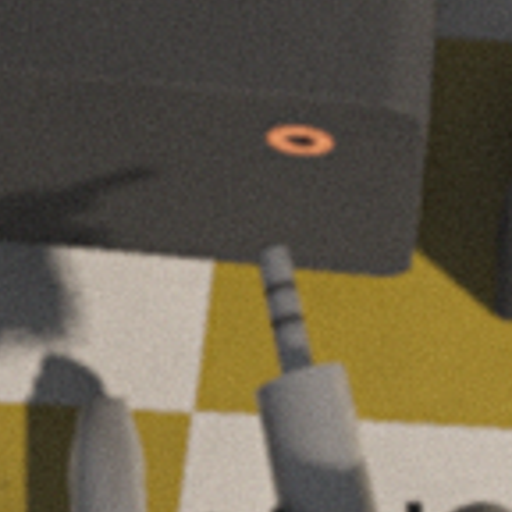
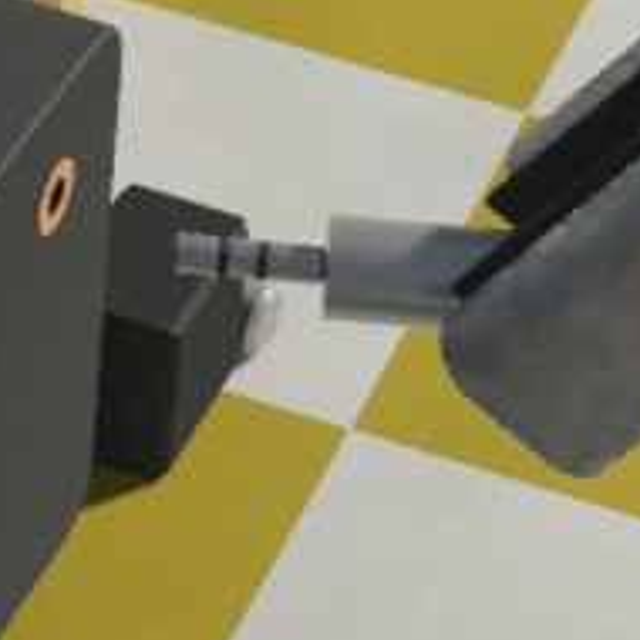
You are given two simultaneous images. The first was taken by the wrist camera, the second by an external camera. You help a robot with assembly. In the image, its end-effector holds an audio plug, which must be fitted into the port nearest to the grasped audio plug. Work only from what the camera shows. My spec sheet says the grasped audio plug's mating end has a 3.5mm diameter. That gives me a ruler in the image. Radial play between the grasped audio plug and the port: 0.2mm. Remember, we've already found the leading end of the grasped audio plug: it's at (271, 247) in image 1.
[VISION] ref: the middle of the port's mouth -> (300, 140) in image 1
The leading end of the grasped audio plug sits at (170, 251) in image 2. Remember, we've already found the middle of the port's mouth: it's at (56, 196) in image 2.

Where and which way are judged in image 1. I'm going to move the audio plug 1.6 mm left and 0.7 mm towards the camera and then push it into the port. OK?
No. That move goes the wrong way. Tilt the audio plug's tail end 21 deg left, pivoting on its tip. Move the audio plug 1.6 mm right and 0.7 mm towards the camera. Then guide it straight in.

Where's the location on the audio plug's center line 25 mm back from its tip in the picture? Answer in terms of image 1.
(324, 497)

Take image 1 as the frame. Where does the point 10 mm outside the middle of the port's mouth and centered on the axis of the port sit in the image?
(288, 227)

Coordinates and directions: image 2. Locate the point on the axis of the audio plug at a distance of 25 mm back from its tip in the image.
(448, 277)

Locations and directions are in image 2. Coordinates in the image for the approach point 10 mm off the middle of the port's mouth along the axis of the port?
(156, 229)

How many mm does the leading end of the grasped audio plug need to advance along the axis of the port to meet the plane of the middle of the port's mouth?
12.1 mm

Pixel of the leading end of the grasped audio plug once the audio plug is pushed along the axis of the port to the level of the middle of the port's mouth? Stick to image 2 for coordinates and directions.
(48, 211)

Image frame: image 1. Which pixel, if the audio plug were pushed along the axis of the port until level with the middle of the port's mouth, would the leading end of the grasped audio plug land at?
(286, 141)
